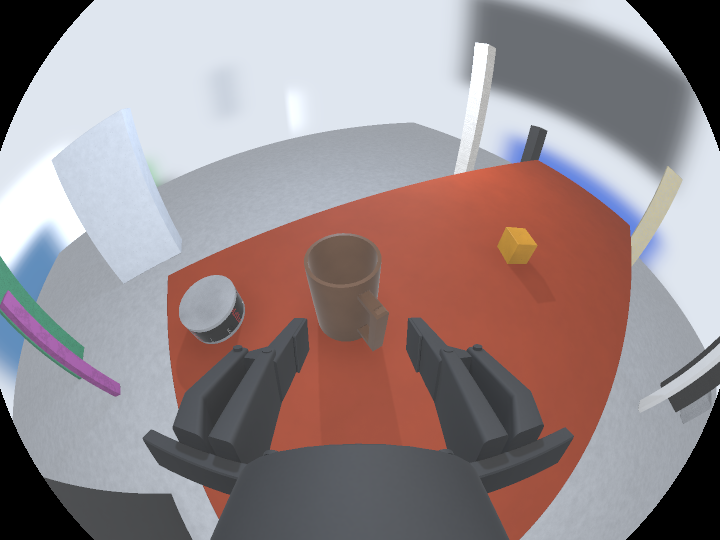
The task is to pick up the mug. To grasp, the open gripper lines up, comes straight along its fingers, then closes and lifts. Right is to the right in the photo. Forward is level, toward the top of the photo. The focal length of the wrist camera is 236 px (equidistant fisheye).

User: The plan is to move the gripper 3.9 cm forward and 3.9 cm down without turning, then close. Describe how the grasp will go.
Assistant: It's held firmly, and lifts cleanly.

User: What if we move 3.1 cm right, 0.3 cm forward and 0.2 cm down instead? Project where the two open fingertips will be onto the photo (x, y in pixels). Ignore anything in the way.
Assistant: (354, 332) and (448, 328)

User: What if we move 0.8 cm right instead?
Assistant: (319, 334) and (417, 333)

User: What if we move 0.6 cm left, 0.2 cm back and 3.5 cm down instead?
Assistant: (308, 356) and (392, 356)

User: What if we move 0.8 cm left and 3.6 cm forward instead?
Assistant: (303, 291) and (390, 291)

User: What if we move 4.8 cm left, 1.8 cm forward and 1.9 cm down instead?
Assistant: (258, 321) and (338, 324)

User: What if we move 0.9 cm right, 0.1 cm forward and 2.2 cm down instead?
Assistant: (325, 346) and (413, 345)

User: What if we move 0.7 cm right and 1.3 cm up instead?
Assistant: (315, 325) and (420, 323)

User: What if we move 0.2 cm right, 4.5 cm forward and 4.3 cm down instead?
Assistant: (324, 312) and (395, 312)
